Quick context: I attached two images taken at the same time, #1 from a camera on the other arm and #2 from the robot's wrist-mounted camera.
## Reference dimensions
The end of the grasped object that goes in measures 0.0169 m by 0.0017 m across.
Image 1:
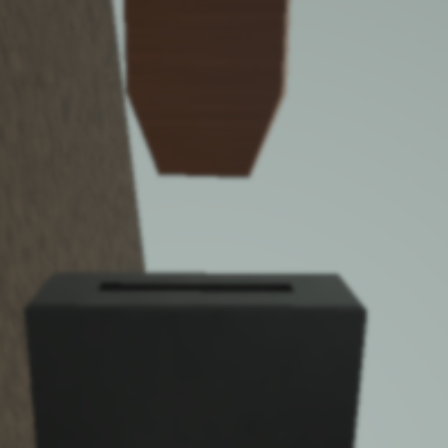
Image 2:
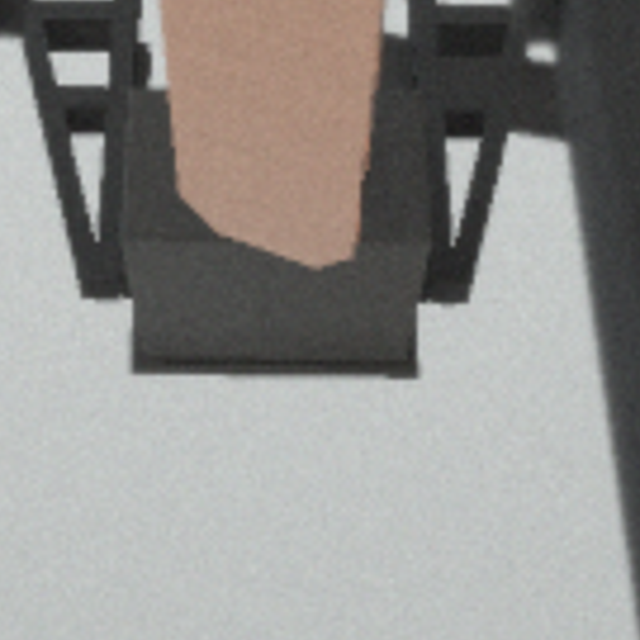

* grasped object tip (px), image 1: (203, 176)
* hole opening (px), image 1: (196, 287)
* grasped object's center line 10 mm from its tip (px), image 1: (204, 71)
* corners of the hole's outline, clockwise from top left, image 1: (101, 282), (291, 283), (295, 292), (96, 291)
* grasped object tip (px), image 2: (267, 246)
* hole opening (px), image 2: (275, 161)
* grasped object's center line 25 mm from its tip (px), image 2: (268, 146)
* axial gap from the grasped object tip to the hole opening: 9.3 mm
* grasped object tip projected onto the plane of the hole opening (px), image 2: (267, 277)
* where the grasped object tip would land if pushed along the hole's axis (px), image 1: (203, 265)
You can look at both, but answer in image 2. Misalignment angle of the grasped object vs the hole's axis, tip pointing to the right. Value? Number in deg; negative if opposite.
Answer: 0.0
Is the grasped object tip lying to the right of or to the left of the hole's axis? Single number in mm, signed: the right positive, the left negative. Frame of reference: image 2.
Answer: -0.7
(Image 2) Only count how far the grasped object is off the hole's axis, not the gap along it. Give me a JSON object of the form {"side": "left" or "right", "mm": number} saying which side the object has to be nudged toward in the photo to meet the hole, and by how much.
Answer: {"side": "right", "mm": 0.7}
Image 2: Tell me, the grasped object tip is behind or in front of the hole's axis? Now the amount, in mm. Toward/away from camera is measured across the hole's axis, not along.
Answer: in front, 11.8 mm
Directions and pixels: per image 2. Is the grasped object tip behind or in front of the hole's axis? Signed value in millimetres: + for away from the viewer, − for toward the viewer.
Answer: -11.8
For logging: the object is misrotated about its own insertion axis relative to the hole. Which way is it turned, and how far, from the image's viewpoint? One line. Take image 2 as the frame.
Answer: clockwise 19.0 degrees
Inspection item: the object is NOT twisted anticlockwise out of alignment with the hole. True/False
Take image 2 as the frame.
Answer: True
